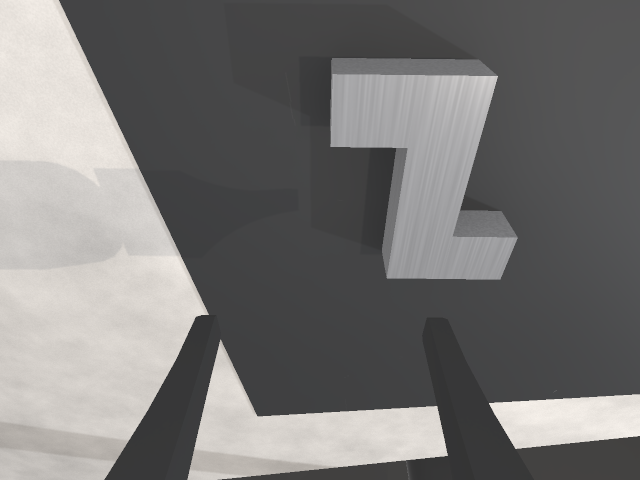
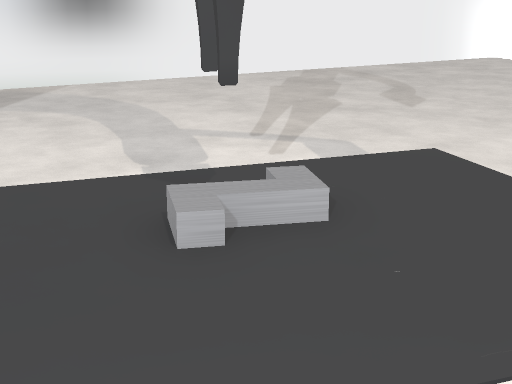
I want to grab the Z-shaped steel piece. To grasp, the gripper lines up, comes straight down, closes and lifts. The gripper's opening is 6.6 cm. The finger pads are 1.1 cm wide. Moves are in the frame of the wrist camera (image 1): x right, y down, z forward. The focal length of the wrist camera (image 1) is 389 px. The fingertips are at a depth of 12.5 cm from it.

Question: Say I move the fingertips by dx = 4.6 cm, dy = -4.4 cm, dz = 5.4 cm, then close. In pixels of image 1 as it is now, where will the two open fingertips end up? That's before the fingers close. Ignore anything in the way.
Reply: (348, 204) and (492, 205)

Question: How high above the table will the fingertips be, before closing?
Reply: 1.4 cm

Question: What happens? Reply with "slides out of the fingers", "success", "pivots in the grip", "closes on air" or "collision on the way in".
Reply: success

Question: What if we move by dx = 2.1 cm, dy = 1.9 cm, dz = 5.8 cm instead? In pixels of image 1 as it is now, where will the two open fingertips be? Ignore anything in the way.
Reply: (296, 338) and (436, 339)

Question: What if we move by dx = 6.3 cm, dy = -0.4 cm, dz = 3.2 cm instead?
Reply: (396, 297) and (560, 298)

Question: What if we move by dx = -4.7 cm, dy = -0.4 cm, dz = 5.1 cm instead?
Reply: (144, 290) and (290, 292)

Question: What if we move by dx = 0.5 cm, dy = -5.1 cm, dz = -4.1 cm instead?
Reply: (190, 129) and (497, 131)

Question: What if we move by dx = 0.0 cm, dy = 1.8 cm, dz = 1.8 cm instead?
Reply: (231, 361) and (411, 363)

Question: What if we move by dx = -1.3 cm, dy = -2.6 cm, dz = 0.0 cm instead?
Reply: (176, 244) and (382, 246)
